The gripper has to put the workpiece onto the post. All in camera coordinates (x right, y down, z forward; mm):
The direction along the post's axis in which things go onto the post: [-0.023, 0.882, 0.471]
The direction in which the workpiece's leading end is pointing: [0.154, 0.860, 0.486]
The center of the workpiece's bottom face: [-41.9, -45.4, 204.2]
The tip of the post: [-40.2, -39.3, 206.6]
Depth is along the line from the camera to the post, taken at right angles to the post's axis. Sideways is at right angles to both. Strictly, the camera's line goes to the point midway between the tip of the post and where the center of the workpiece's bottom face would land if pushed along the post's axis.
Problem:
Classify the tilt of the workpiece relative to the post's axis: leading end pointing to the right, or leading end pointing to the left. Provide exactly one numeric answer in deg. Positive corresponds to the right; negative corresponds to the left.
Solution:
+10

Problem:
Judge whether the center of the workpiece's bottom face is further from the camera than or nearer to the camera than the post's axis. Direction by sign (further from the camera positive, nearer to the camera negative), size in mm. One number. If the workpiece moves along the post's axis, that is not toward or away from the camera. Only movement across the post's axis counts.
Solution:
+1

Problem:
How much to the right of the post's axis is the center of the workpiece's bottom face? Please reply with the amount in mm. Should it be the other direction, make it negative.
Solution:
-2
